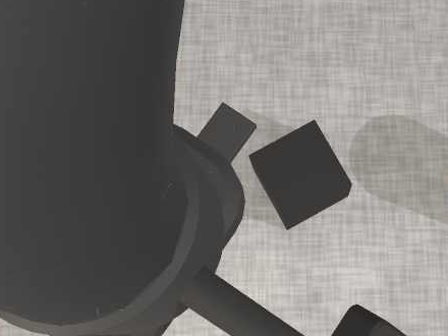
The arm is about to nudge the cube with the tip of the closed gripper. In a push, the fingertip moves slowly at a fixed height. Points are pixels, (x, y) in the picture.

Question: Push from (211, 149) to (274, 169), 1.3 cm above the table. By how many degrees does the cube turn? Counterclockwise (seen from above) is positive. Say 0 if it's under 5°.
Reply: 0
